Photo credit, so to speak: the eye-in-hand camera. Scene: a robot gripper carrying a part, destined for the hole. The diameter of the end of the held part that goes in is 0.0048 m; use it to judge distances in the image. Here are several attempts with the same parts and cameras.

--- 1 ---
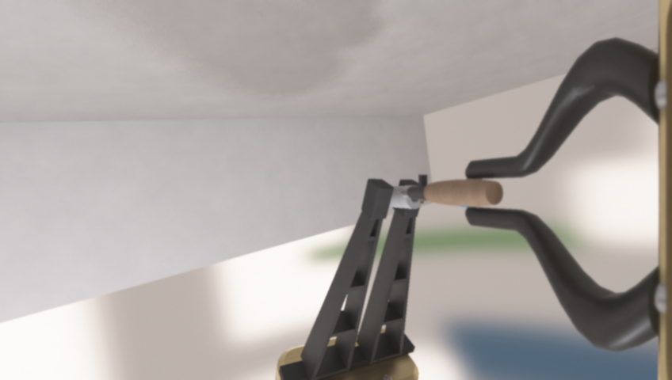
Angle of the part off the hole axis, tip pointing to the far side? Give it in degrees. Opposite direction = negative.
4.7
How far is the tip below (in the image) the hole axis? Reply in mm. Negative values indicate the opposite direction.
-2.2
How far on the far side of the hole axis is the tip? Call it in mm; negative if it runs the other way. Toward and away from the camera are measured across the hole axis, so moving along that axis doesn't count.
-6.3
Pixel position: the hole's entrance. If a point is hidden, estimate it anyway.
(415, 197)

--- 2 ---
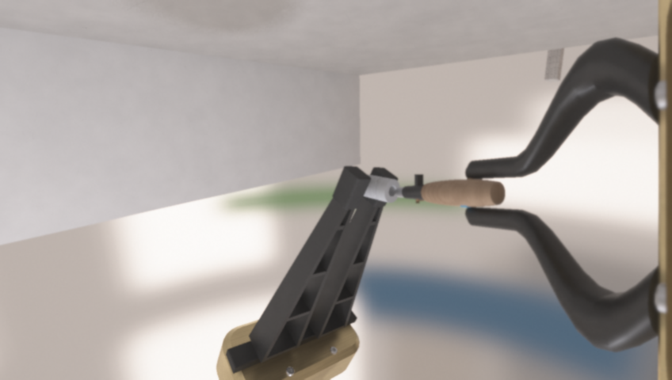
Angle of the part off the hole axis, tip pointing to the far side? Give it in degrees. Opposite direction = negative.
15.1
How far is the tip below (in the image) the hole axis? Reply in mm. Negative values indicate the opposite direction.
-0.2
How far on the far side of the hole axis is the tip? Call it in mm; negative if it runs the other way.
1.1
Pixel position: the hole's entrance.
(392, 191)

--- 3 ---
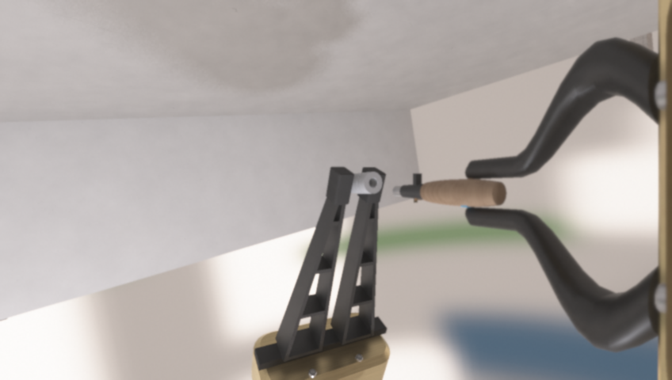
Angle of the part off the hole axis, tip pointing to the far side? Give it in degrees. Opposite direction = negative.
-2.6
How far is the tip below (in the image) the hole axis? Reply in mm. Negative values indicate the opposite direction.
4.2
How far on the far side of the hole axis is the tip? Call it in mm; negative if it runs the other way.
0.9
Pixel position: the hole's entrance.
(373, 182)

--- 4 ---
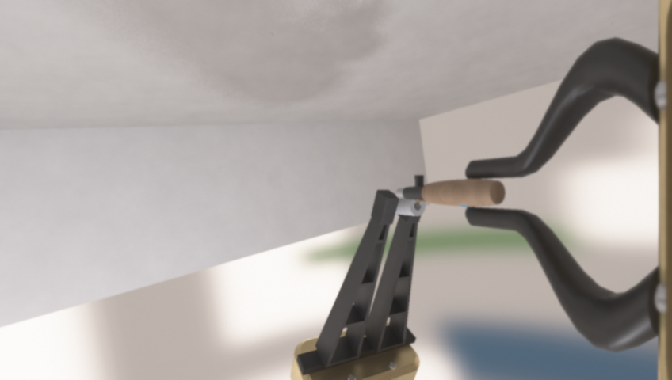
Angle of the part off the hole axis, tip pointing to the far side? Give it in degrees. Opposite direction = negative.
0.5
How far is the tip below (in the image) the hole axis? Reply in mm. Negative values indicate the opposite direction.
-6.2
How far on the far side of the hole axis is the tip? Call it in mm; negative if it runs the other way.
-28.6
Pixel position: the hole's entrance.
(417, 206)

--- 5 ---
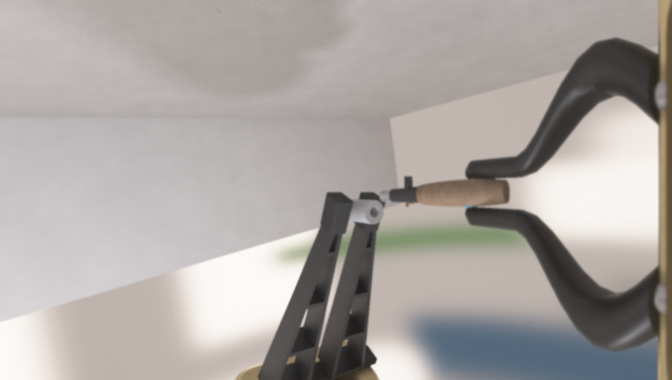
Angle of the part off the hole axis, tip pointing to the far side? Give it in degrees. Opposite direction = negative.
-13.2
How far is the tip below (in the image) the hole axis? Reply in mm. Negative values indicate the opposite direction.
-7.5
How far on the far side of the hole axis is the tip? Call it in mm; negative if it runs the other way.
-2.8
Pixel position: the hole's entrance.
(374, 212)

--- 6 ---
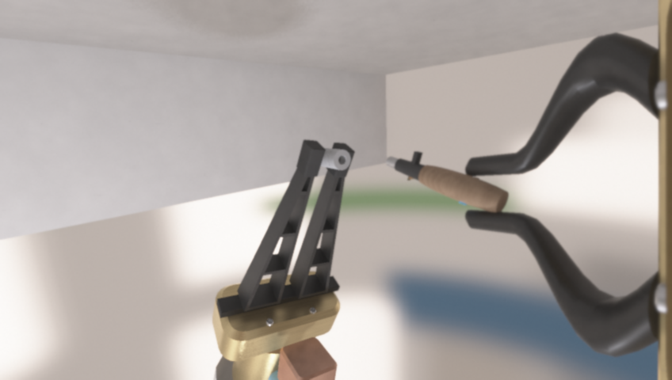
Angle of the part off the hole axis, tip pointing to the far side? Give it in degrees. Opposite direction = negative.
-7.6
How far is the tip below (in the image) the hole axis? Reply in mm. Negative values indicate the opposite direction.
-2.6
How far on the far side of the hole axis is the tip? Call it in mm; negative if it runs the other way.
-1.7
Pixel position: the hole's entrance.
(342, 160)

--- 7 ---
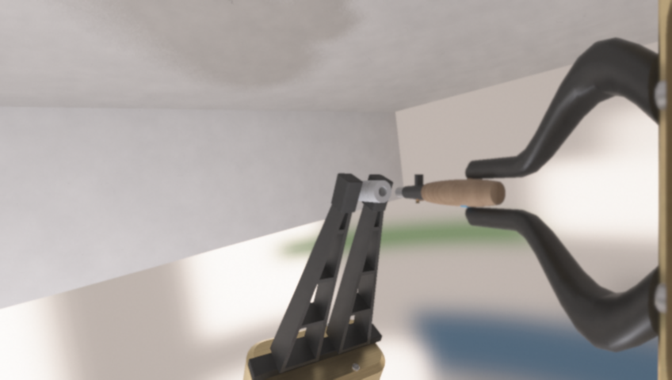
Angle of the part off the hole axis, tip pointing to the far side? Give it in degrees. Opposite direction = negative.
3.9
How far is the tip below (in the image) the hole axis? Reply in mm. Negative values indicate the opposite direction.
0.0
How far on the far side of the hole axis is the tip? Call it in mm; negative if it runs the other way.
0.0
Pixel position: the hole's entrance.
(382, 191)

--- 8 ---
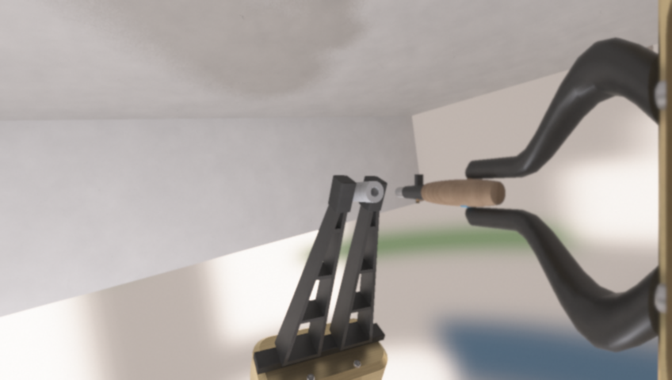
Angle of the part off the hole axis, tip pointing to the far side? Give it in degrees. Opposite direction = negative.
0.0
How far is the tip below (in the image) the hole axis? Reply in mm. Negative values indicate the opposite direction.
0.0
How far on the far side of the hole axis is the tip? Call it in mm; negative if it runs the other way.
0.0
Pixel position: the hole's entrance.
(374, 191)
